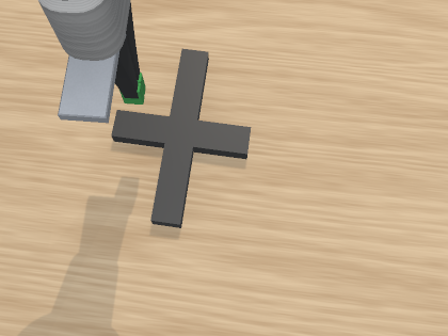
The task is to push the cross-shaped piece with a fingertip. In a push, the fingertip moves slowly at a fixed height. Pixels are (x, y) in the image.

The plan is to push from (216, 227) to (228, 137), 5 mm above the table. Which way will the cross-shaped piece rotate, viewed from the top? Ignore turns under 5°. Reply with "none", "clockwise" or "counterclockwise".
counterclockwise

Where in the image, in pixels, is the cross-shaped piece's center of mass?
(181, 134)
